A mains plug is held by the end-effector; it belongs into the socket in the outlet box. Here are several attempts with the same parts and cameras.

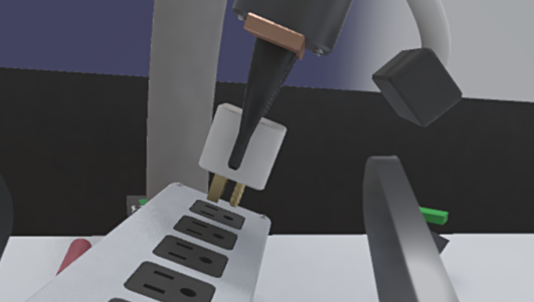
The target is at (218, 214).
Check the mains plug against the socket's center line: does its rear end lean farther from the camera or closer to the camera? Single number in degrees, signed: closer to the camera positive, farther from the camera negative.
0

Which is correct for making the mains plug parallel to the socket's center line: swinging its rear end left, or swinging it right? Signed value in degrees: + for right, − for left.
0
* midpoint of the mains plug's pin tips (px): (222, 201)
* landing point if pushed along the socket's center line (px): (218, 214)

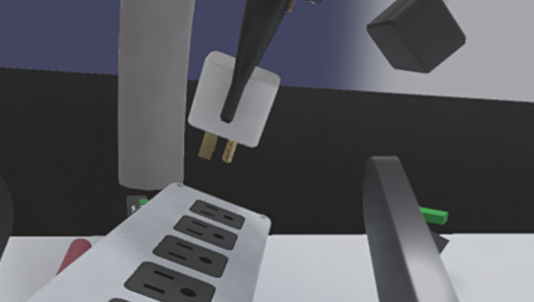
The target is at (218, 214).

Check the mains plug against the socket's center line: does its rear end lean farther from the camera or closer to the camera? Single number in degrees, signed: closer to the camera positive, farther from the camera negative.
12

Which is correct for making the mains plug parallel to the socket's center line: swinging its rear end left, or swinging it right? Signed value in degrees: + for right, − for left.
1
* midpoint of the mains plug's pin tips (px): (215, 156)
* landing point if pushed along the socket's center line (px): (197, 207)

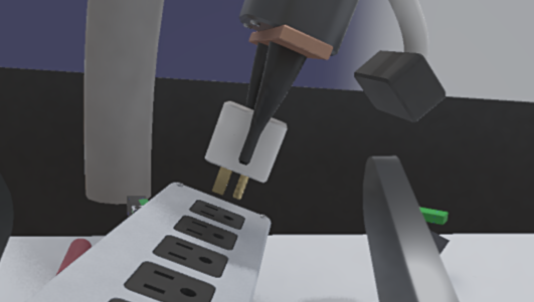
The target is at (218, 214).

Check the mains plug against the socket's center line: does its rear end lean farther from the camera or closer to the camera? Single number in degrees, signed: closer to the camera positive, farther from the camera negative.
-2

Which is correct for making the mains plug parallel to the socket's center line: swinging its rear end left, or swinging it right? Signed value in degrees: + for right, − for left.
0
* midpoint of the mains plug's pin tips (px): (226, 194)
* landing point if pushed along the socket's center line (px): (222, 206)

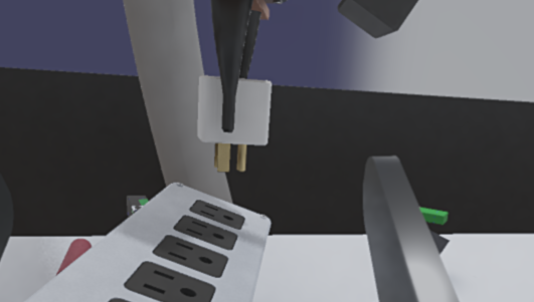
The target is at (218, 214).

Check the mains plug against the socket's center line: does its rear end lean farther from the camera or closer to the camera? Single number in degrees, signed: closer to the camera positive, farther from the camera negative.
-2

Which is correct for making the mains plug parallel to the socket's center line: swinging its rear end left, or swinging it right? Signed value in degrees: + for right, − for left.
17
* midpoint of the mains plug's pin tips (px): (230, 170)
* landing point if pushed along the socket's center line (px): (216, 207)

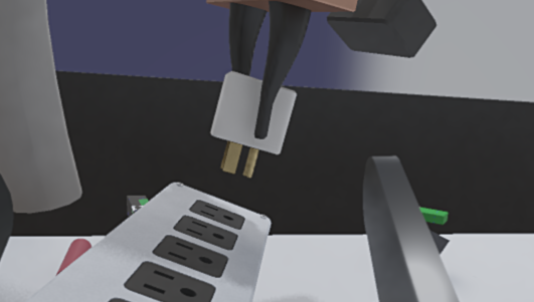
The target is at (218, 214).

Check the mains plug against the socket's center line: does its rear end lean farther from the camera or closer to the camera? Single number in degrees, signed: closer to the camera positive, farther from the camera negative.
-8

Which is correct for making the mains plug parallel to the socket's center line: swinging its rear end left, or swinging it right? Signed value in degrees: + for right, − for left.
5
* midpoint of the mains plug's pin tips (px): (236, 173)
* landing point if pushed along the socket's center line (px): (221, 215)
